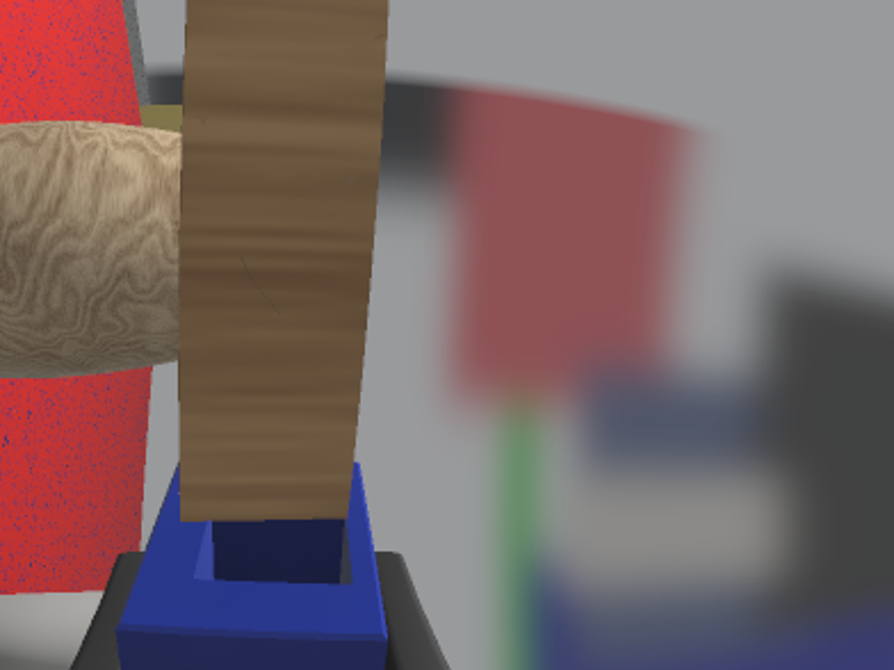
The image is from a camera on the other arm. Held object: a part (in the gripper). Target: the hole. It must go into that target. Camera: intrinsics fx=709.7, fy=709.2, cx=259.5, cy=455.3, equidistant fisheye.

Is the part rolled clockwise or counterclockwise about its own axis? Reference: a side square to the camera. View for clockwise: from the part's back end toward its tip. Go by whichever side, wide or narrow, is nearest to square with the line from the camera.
Counterclockwise
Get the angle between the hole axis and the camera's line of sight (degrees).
59°
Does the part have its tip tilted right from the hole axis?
No
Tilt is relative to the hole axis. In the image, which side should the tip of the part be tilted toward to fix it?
Right
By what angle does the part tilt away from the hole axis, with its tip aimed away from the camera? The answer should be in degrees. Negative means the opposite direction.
+1
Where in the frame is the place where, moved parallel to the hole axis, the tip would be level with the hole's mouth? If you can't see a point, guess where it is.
(255,559)
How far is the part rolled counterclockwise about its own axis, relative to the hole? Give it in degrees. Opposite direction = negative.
+10
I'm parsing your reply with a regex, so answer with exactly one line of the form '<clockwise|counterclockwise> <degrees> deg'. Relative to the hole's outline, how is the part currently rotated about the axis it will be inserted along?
counterclockwise 10 deg
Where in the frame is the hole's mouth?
(275,541)
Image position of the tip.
(256,481)
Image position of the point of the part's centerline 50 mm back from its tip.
(273,85)
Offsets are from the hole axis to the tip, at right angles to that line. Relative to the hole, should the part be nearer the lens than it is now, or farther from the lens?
Farther
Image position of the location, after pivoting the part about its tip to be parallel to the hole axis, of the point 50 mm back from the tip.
(257,85)
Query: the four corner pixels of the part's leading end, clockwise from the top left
(178,450), (317,449), (347,518), (180,521)
